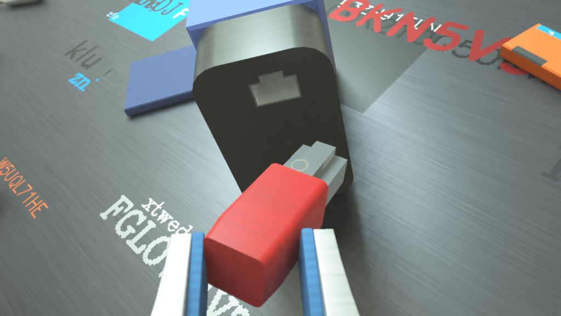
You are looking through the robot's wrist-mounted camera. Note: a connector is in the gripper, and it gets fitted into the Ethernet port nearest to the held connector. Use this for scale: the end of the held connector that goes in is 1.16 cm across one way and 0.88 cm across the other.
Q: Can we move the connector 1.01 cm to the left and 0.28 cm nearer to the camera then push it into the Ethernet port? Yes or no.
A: No. Swing the connector's back end 28 deg to the right and 21 deg further from the camera, pivoting on its tip. Turn it 15 deg anticlockwise, as seen from its back end. Then make that move, and slide it straight in.
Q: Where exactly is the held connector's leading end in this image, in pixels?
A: (323, 162)
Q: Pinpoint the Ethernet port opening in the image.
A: (275, 91)
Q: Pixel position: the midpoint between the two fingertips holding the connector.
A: (253, 245)
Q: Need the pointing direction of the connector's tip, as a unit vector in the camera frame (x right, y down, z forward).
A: [0.46, -0.46, 0.76]
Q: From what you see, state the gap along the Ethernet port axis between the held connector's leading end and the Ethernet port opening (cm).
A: 2.57
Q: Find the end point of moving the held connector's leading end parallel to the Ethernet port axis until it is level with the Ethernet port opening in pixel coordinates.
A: (312, 94)
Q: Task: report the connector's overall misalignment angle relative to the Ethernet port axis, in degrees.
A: 35
